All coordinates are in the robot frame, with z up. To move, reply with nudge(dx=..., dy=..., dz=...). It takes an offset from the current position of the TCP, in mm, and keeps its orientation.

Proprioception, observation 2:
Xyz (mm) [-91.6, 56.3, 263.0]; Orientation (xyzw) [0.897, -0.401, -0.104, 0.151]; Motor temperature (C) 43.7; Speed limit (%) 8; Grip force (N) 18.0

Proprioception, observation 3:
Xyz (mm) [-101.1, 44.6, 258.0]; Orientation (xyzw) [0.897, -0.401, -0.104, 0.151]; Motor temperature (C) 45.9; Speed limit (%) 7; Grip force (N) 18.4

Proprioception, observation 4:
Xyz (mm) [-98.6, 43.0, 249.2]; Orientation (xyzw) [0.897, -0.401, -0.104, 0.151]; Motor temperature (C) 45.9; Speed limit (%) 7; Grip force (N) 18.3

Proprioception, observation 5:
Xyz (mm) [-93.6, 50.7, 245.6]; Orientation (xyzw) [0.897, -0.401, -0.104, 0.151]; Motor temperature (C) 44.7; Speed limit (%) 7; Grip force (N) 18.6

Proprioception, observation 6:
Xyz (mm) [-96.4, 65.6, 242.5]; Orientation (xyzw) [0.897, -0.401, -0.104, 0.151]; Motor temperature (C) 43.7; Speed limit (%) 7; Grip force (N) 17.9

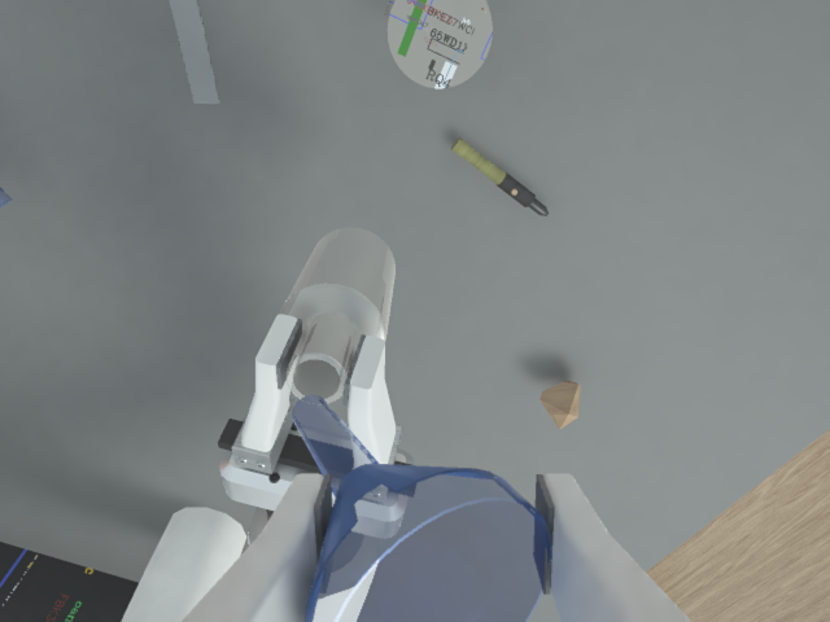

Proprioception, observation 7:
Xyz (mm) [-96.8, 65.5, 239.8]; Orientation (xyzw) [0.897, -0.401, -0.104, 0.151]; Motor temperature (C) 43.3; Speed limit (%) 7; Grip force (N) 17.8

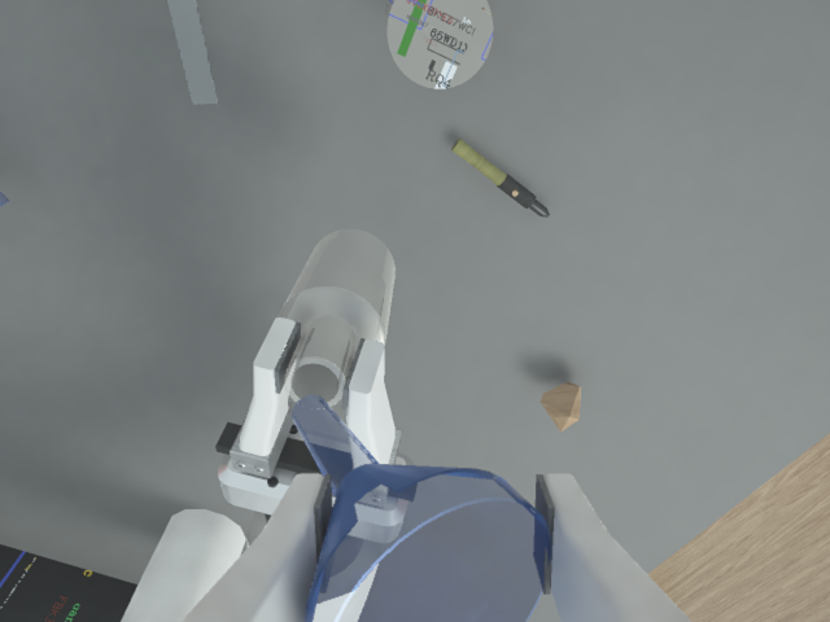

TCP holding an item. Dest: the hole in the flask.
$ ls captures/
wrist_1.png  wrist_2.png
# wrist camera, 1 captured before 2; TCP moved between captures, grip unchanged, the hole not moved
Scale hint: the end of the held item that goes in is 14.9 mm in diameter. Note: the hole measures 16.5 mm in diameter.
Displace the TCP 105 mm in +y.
nudge(dx=0.0, dy=105.0, dz=0.0)
